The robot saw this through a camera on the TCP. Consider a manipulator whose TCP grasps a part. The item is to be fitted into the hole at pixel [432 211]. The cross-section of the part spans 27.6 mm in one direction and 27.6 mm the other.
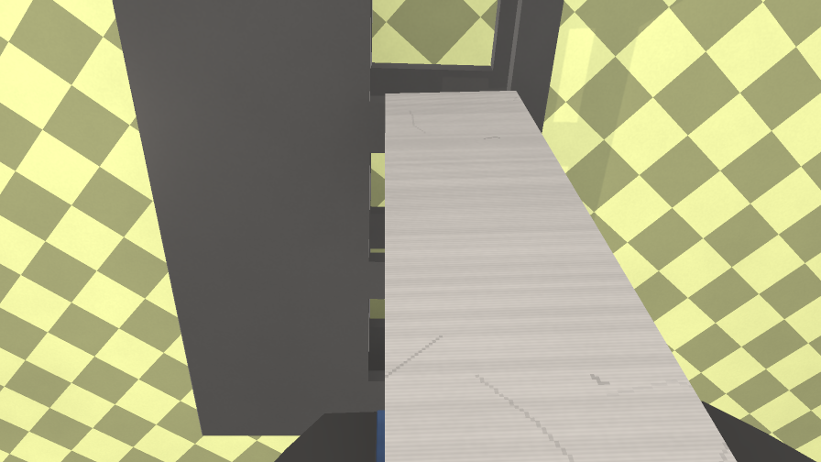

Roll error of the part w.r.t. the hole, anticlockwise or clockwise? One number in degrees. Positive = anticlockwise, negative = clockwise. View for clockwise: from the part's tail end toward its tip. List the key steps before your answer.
Across its tip, its midline runs from (387, 154) to (511, 151)
Matched to the hole, that would run from (387, 151) to (511, 154)
So it's rolled about 3° anticlockwise
=> +3

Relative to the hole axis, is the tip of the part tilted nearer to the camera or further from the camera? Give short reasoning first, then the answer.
Tip at (449, 153)
50 mm back along its center line: (478, 280)
If it were straight, that would be at (477, 293)
The difference has a component of 12.5 px nearer to the camera
At about 5.12 px/mm, that's 12.5 / 5.12 = 2.4 mm
Its tail end leans asin(2.4 / 50) = 3° that way, so its tip points further from the camera
=> further

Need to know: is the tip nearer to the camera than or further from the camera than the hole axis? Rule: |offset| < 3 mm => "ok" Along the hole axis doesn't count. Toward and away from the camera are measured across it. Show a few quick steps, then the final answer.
Tip at (449, 153), hole at (432, 211)
Gap along the axis ≈ 8.8 mm
Pushed straight in, it lands at (446, 136)
Its miss has a component of 71.3 px nearer to the camera
Scale that way ≈ 3.67 px/mm
Offset = 71.3 / 3.67 = 19.4 mm
=> nearer
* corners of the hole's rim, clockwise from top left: (369, 152), (501, 155), (487, 263), (368, 261)
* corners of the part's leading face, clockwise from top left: (385, 93), (516, 90), (507, 206), (388, 209)
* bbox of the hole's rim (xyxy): [368, 152, 501, 263]
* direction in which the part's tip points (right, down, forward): [-0.03, -0.50, 0.87]
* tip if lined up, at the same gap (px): (434, 230)
